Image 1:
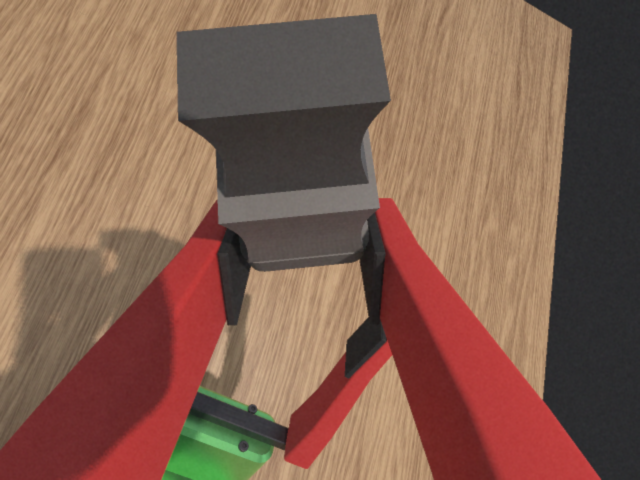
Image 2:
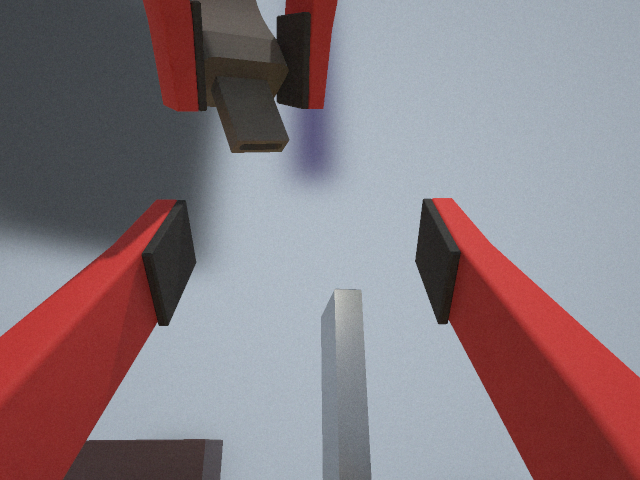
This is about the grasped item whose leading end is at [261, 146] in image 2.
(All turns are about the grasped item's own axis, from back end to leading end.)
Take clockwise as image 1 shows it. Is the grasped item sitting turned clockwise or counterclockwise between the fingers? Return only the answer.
counterclockwise

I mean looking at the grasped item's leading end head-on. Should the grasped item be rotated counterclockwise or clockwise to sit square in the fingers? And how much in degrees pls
counterclockwise, 5°
